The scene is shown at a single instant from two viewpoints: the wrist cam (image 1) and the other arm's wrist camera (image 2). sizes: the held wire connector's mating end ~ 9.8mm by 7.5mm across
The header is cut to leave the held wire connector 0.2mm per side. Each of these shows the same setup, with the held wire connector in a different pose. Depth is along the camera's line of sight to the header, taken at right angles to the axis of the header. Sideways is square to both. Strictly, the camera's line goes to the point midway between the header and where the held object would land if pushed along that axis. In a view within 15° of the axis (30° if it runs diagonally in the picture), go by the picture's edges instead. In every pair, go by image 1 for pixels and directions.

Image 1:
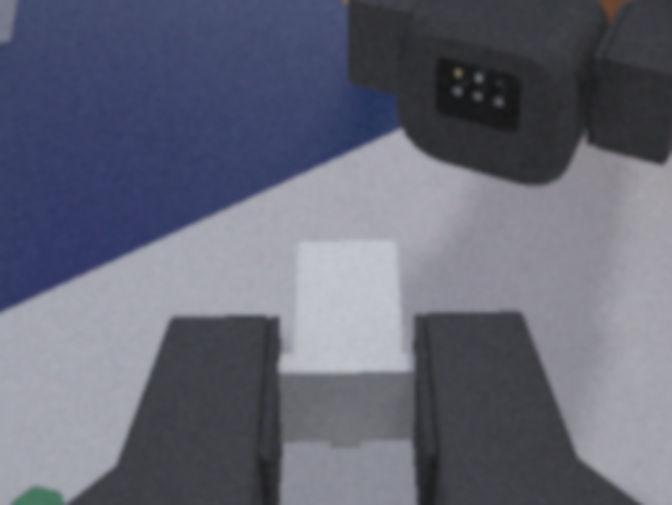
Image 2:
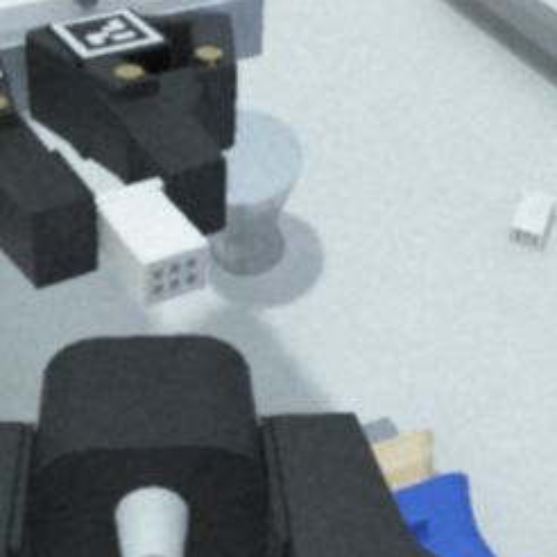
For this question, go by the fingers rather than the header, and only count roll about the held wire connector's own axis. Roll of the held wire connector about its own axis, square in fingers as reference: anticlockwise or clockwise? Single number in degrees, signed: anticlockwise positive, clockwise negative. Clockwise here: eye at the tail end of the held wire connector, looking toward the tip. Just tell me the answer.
0

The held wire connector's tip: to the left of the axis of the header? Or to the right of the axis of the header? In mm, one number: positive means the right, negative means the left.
-1.5

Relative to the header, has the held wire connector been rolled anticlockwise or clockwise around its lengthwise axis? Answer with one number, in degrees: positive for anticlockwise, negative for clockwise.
0

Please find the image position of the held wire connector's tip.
(346, 269)

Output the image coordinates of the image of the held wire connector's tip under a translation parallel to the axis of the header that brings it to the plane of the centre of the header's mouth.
(443, 122)

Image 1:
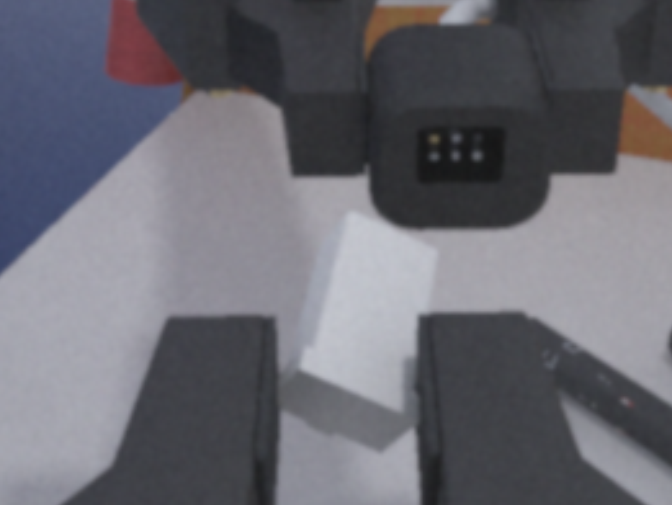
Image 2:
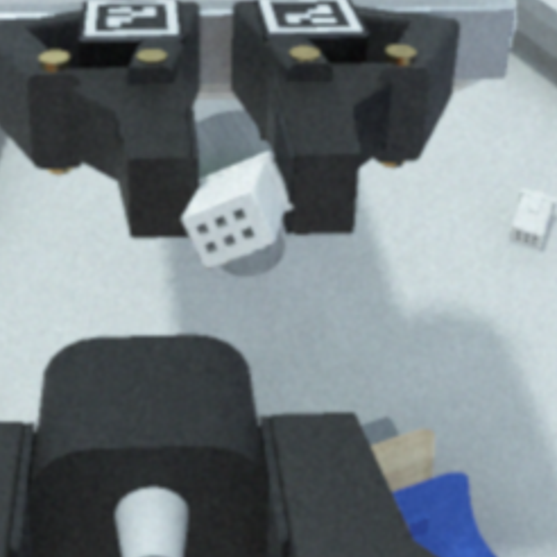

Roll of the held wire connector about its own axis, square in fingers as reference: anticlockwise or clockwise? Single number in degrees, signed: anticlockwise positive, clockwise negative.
-24

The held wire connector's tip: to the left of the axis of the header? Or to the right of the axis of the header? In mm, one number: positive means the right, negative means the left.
-9.4

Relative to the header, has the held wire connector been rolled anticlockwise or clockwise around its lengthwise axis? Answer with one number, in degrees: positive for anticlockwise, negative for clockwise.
-26

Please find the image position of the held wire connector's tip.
(379, 246)

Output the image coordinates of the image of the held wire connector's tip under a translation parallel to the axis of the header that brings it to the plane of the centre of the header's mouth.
(373, 119)

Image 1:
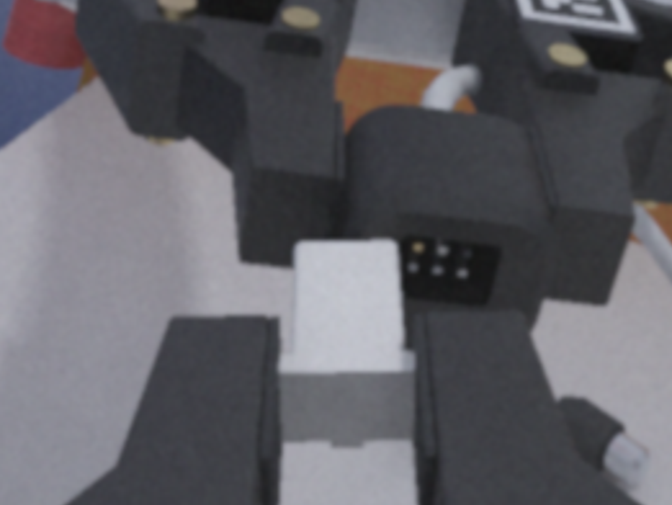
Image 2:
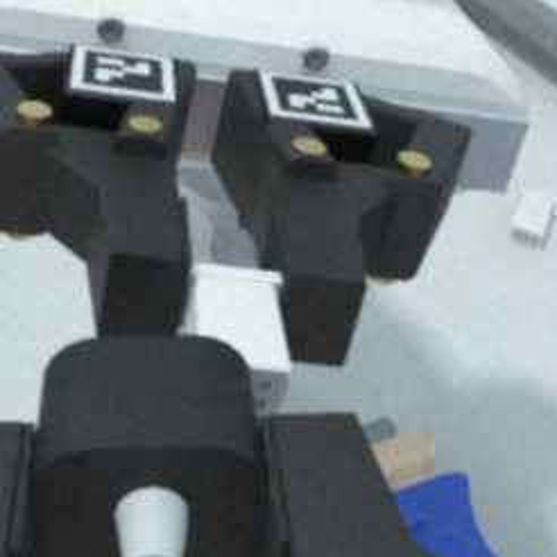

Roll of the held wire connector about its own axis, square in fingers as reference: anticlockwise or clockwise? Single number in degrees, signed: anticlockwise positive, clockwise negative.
0

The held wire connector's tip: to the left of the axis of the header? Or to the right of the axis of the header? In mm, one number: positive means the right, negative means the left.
-9.7

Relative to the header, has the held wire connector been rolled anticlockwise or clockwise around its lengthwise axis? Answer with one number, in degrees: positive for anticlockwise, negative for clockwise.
+10

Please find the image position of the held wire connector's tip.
(346, 270)

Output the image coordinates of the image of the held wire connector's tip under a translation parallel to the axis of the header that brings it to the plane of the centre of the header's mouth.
(346, 269)

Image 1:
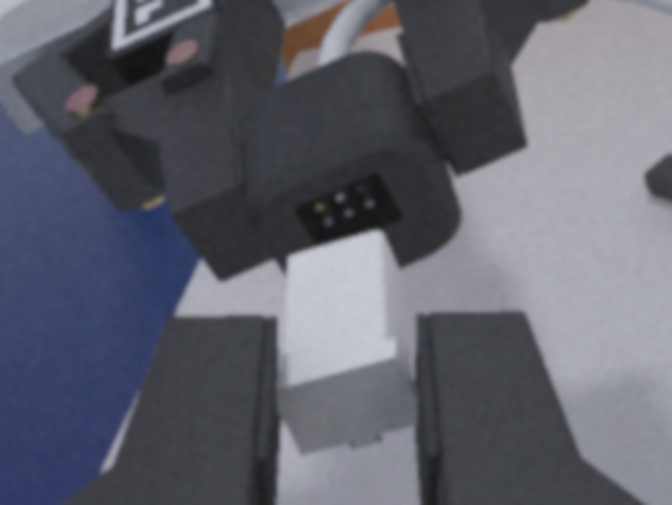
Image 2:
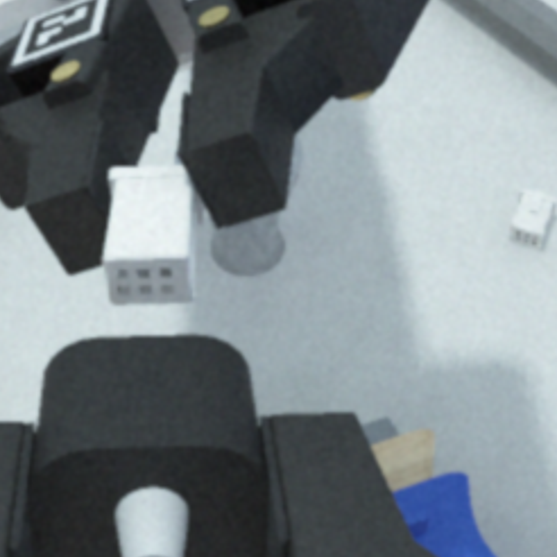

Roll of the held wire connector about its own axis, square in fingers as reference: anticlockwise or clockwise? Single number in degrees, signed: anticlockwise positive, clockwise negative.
+19

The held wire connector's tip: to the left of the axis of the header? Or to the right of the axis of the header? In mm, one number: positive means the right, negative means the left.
-1.3

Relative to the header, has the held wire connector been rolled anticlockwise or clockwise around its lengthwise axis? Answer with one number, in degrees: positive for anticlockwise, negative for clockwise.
-5

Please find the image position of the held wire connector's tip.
(346, 269)

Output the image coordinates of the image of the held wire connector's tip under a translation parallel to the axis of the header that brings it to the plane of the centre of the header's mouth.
(331, 186)
